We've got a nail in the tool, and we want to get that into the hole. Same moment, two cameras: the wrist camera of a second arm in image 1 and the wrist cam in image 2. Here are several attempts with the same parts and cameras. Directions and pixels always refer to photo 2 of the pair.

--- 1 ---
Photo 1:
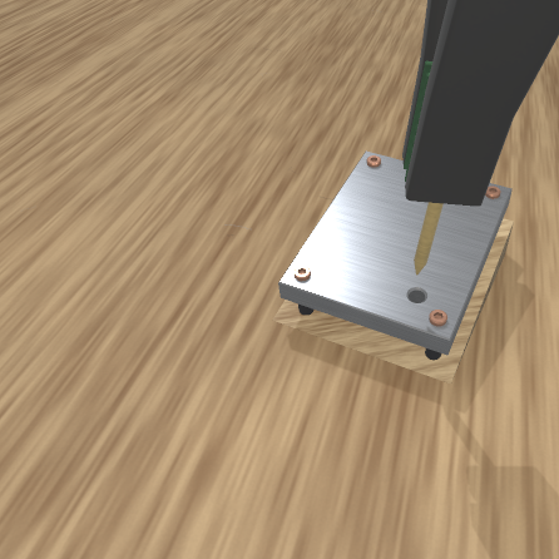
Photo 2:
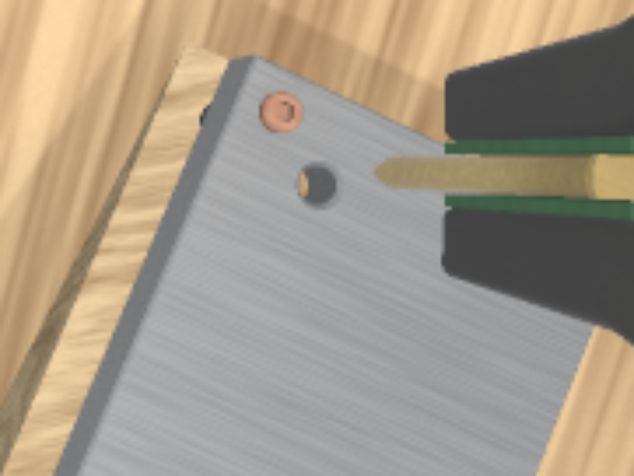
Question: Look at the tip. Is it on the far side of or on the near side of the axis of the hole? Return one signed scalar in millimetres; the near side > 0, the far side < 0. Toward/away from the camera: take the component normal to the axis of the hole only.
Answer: -0.8
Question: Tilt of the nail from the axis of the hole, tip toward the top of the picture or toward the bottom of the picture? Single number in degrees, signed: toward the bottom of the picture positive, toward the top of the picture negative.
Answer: -1.5

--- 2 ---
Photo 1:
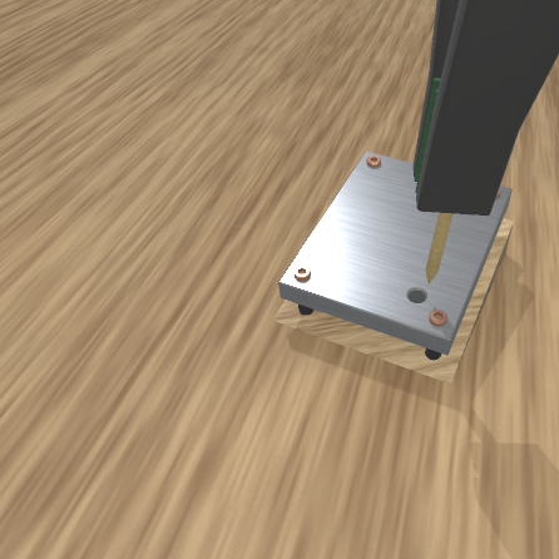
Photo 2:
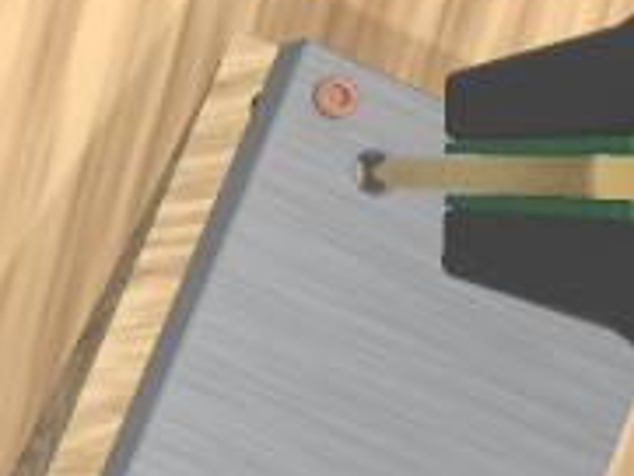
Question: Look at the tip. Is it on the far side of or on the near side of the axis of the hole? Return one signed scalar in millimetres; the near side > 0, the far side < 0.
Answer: 3.1
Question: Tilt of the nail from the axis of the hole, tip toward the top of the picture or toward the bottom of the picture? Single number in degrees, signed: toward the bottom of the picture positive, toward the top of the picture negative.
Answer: -2.5

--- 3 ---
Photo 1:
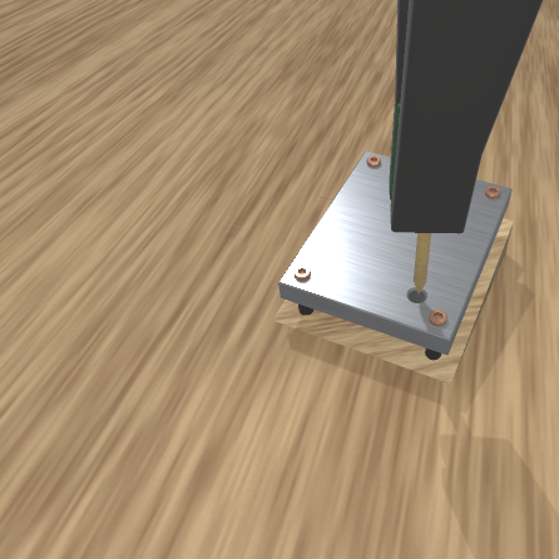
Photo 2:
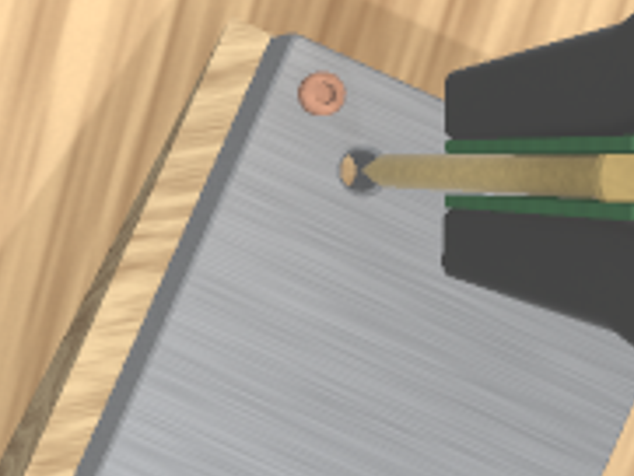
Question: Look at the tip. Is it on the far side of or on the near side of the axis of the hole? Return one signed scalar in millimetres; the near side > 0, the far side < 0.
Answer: 0.5
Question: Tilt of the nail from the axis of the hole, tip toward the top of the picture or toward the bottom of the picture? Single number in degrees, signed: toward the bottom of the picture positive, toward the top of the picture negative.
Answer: -0.2

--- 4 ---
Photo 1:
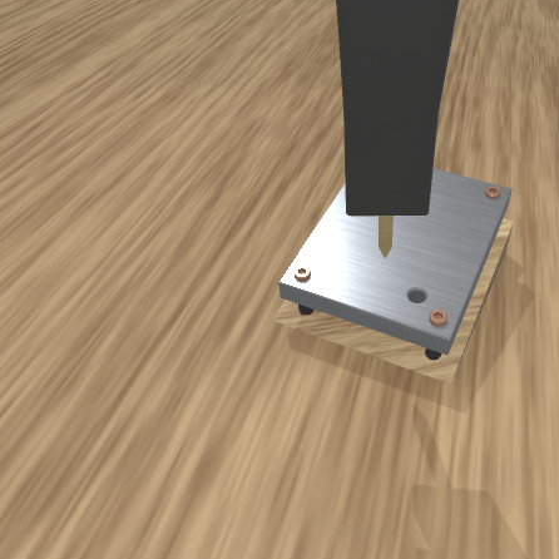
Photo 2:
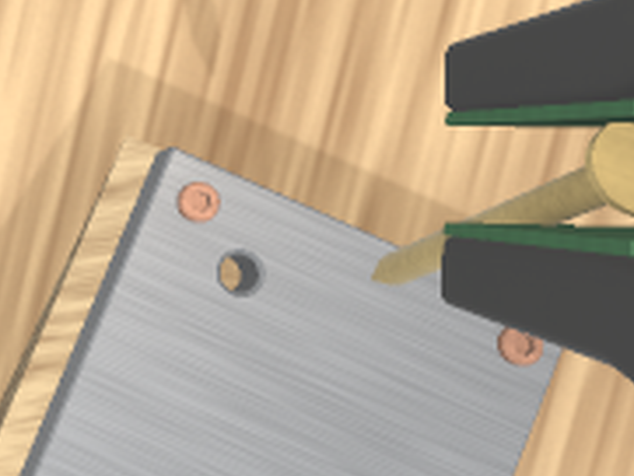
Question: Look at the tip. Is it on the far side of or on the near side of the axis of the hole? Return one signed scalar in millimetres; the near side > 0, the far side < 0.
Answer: -9.6
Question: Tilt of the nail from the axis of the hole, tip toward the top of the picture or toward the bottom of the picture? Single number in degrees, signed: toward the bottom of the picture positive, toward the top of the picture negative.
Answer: 9.0
